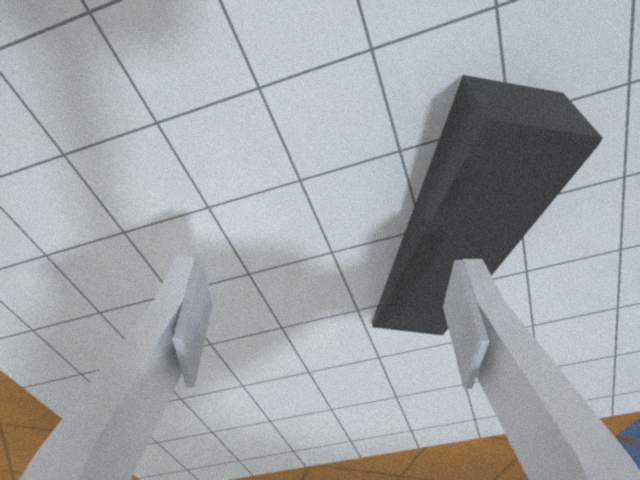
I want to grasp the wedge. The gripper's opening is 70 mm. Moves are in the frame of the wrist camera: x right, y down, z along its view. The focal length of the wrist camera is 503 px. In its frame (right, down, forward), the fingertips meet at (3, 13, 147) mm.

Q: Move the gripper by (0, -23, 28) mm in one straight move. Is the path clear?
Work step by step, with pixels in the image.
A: Path of the gripper's tip: (328, 282) to (327, 208)
Height above the table: 37 mm to 0 mm
After 17 mm, a finger hits the wedge at (467, 220).
Answer: No

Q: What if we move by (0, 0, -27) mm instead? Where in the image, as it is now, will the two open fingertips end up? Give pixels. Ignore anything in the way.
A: (183, 291) and (477, 293)

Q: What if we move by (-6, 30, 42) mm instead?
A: (217, 353) and (404, 354)
